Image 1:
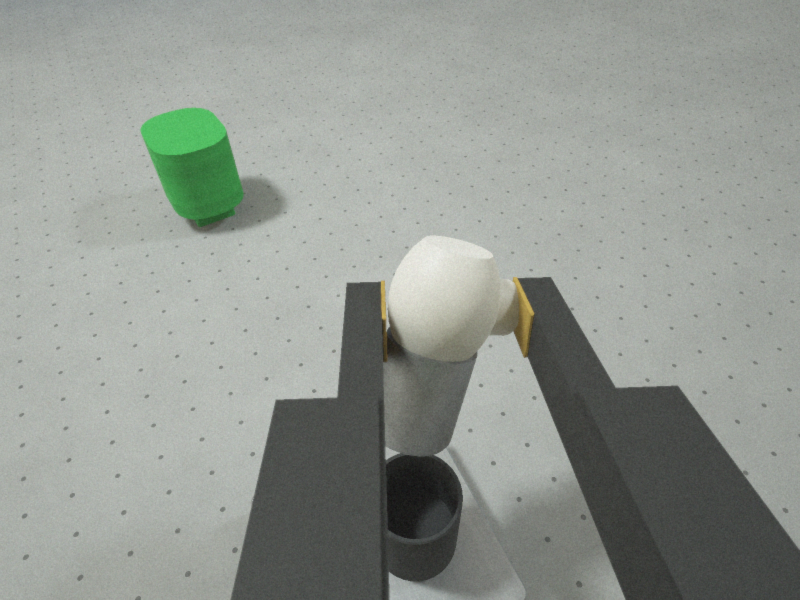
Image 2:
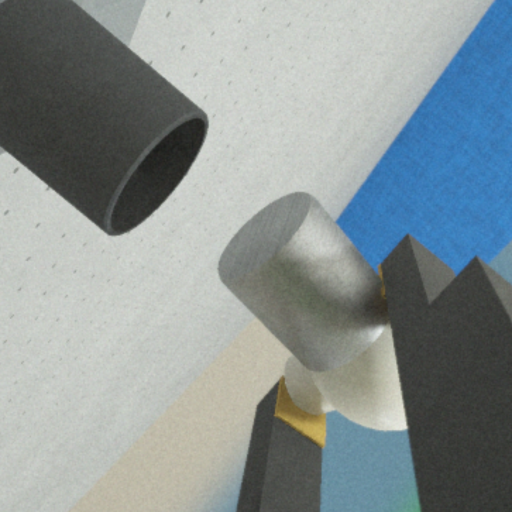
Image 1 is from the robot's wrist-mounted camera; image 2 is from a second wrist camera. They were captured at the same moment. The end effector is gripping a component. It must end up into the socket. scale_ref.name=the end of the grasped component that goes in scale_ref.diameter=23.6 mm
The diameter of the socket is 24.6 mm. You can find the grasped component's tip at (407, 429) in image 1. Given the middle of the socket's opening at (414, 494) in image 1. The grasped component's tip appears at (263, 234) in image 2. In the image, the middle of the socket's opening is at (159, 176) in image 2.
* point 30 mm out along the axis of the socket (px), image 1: (414, 440)
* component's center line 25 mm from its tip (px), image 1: (430, 347)
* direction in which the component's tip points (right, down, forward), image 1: [-0.23, 0.92, 0.33]
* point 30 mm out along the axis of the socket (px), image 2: (292, 287)
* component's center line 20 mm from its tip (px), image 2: (326, 305)
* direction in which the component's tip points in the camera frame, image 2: [-0.58, -0.61, -0.53]
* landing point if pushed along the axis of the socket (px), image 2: (184, 168)
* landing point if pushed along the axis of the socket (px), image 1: (408, 463)

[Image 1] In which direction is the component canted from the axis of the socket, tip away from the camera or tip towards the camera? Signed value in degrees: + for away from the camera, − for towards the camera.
-26

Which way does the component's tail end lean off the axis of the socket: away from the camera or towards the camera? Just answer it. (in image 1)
away

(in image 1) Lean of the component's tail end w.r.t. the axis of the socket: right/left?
right

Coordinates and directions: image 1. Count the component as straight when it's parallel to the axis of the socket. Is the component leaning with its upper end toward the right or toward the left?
Its upper end is leaning toward the right.

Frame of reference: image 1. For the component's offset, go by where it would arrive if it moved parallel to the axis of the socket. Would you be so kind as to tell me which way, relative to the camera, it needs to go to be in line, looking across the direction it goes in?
Toward the camera

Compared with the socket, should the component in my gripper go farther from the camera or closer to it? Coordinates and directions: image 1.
It should go closer to the camera.
